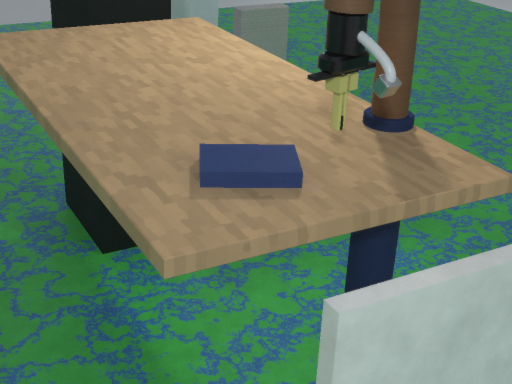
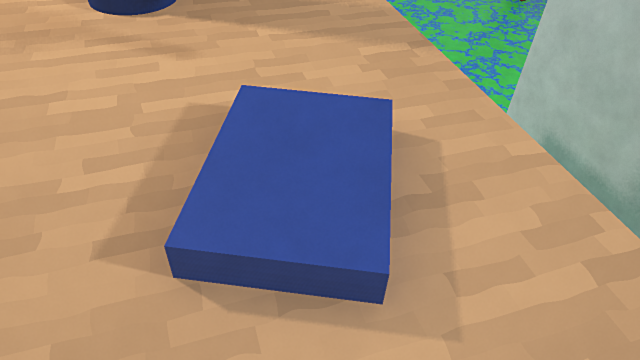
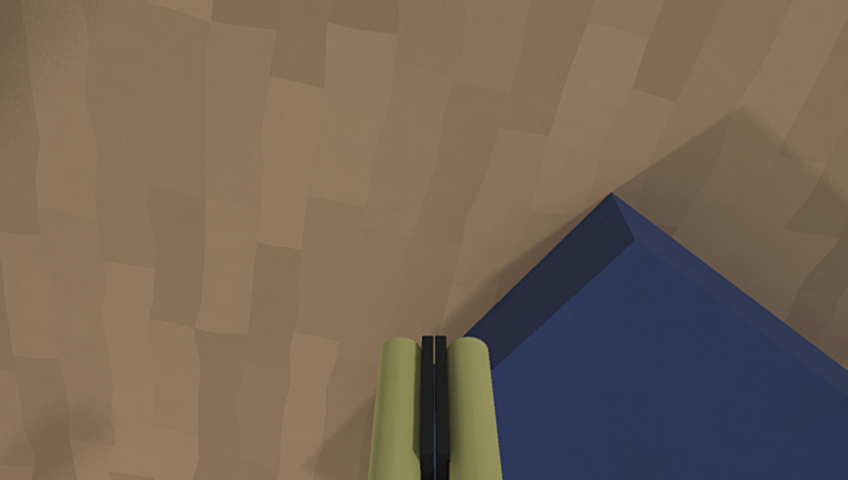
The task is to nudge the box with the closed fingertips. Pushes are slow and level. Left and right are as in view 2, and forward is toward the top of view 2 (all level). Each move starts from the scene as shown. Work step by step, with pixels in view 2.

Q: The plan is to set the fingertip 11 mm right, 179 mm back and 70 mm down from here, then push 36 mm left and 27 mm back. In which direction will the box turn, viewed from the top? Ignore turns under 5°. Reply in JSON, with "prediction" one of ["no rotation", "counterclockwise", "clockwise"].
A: Center of mass: (299, 175)
Path: (419, 261) to (349, 307)
Looking along the push, its line passes 88 mm left of the center of mass.
Pushing on the left turns it clockwise.
Answer: {"prediction": "clockwise"}

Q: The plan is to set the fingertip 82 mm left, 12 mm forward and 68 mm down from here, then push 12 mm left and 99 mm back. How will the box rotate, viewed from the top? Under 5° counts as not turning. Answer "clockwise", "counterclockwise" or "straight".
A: Center of mass: (299, 175)
Path: (263, 62) to (229, 137)
Looking along the push, its line passes 48 mm right of the center of mass.
Pushing on the right turns it counterclockwise.
Answer: counterclockwise

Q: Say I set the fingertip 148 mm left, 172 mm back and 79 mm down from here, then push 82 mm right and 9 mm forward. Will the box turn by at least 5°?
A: Center of mass: (299, 175)
Path: (101, 252) to (264, 242)
Looking along the push, its line passes 45 mm right of the center of mass.
Pushing on the right turns it counterclockwise.
Answer: Yes

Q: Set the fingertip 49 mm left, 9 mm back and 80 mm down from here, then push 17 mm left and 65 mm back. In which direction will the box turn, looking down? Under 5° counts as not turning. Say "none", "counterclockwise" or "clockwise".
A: Center of mass: (299, 175)
Path: (304, 90) to (277, 141)
Looking along the push, its line passes 26 mm right of the center of mass.
Pushing on the right turns it counterclockwise.
Answer: counterclockwise
